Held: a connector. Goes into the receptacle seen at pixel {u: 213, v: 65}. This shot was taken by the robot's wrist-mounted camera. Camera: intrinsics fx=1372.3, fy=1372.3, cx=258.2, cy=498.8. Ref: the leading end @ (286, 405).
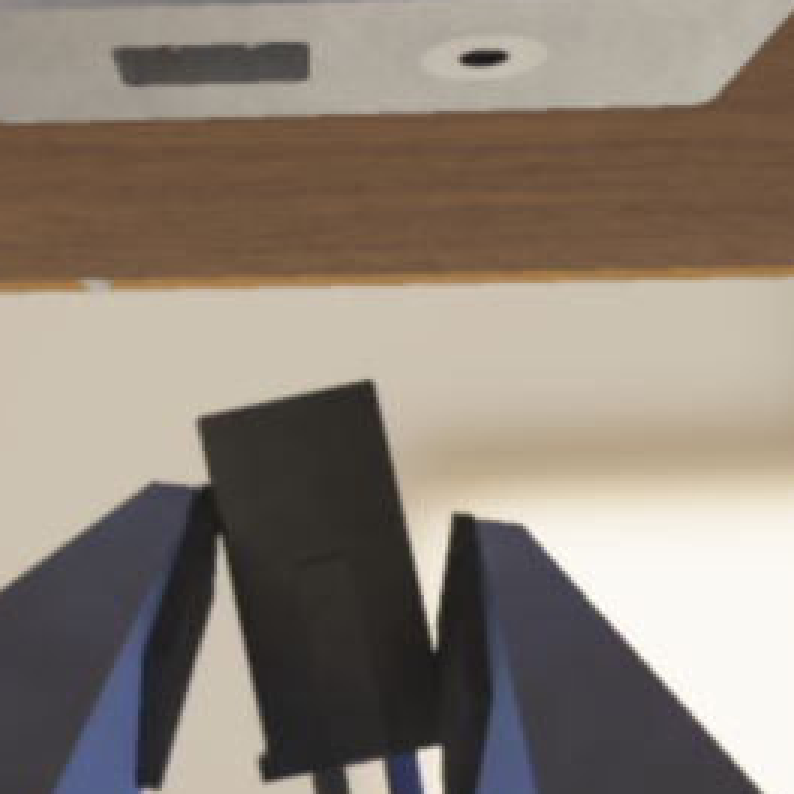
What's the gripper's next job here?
Swing the connector's tail end 11 degrees left and 4 degrees farther from the camera, pivoting on its leading end. Shift the connector 5.5 mm left and 6.2 mm closer to the camera. Then push it straight in.
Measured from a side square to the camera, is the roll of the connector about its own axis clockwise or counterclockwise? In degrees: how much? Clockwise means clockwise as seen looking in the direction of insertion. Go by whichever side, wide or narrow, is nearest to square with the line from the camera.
0 degrees
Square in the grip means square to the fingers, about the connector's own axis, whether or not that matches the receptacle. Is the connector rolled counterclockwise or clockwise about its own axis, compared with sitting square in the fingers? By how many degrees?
1 degree counterclockwise
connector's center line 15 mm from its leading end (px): (324, 579)
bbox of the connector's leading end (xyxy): [194, 376, 374, 432]
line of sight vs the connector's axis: 80 degrees
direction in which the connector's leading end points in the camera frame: [-0.21, -0.97, 0.11]
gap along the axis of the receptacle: 27.0 mm
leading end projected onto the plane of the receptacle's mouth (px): (280, 90)
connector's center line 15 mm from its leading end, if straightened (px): (289, 583)
